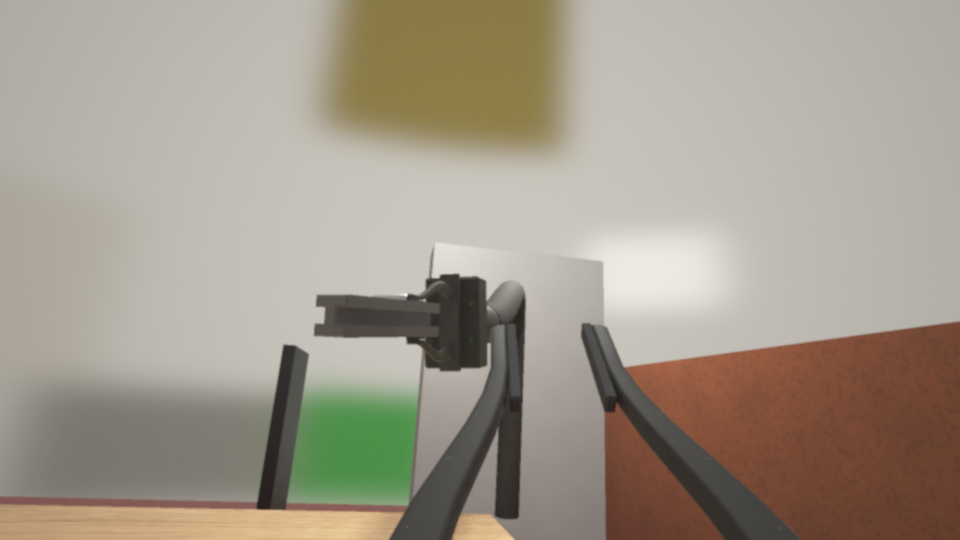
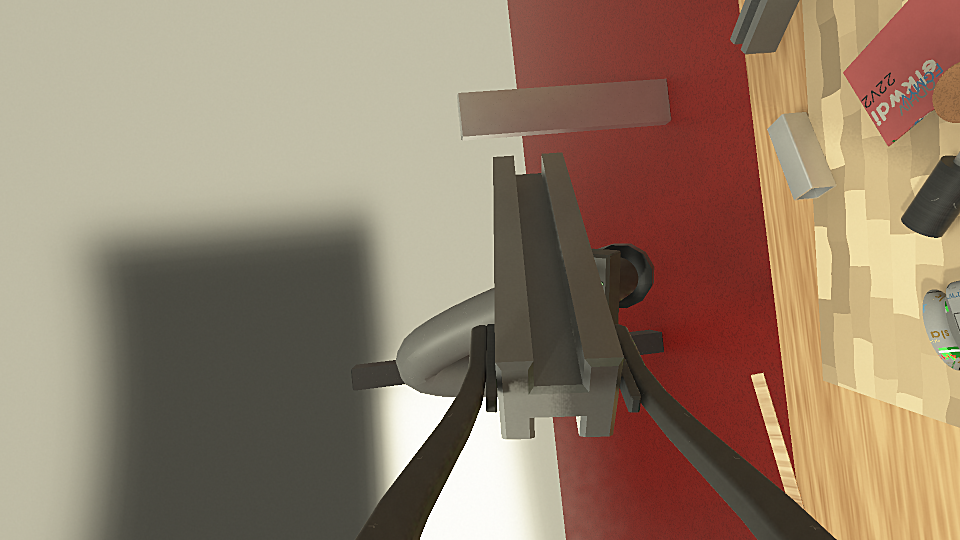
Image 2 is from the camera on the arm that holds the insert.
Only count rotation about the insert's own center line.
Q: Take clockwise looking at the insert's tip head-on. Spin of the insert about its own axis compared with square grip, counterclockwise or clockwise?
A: Clockwise
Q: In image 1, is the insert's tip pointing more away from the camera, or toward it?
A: Toward
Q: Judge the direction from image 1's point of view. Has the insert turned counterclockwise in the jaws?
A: No
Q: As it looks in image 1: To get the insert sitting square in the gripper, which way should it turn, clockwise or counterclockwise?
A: Counterclockwise
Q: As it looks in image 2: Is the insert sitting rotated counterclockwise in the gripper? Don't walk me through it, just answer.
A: Yes
